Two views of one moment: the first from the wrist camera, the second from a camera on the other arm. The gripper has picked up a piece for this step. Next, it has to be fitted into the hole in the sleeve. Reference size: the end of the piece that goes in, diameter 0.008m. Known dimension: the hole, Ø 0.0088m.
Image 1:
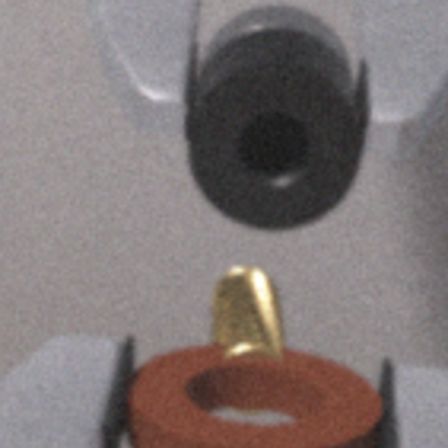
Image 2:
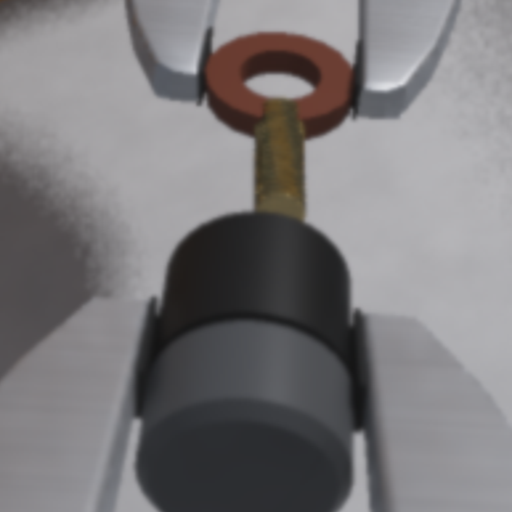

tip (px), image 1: (245, 298)
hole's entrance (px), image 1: (274, 149)
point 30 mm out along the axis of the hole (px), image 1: (273, 237)
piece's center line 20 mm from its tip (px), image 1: (249, 366)
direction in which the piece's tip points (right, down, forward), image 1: [-0.03, -0.39, 0.92]
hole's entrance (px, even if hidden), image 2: (257, 285)
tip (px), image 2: (279, 216)
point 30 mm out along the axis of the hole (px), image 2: (267, 149)
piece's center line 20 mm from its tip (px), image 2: (279, 131)
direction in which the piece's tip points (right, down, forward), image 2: [-0.02, 0.72, -0.69]
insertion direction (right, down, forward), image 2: [-0.06, 0.67, -0.74]
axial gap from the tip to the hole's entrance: 2.67 cm
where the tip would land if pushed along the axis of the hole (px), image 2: (272, 341)
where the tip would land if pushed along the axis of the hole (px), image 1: (250, 213)
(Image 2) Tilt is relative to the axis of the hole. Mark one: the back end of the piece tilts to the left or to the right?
left
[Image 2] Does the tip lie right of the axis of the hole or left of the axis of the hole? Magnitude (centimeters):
0.23 cm right
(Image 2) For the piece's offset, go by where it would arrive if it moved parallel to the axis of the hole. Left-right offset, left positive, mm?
-2.3 mm
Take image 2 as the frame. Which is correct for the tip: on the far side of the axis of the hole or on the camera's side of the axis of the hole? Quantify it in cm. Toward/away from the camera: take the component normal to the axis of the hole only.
0.92 cm to the far side
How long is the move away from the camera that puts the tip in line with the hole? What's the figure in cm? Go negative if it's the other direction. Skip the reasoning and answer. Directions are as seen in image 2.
-0.92
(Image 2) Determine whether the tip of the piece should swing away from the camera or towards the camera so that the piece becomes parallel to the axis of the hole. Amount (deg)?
5 degrees towards
